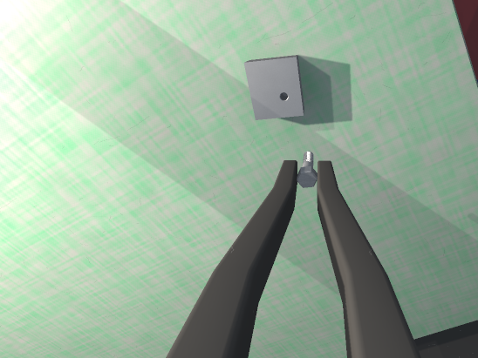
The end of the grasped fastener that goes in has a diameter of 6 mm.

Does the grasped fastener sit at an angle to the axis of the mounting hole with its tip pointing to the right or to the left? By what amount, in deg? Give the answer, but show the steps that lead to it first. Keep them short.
Tip at (308, 155)
20 mm back along its center line: (307, 171)
If it were straight, that would be at (307, 171)
The difference has a component of 0.0 px to the right
At about 1.92 px/mm, that's 0.0 / 1.92 = 0.0 mm
Its tail end leans asin(0.0 / 20) = 0° that way
Answer: 0 deg
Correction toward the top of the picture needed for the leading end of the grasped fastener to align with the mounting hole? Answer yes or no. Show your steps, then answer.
Tip at (308, 155), mounting hole at (283, 96)
Gap along the axis ≈ 85.6 mm
Pushed straight in, it lands at (311, 114)
Its miss has a component of 17.4 px toward the bottom of the picture
Scale that way ≈ 1.13 px/mm
Offset = 17.4 / 1.13 = 15.4 mm
Answer: yes
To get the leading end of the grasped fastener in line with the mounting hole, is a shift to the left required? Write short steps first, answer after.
Tip at (308, 155), mounting hole at (283, 96)
Gap along the axis ≈ 85.6 mm
Pushed straight in, it lands at (311, 114)
Its miss has a component of 26.8 px to the right
Scale that way ≈ 1.15 px/mm
Offset = 26.8 / 1.15 = 23.3 mm
Answer: yes
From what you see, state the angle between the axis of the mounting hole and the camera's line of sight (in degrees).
14
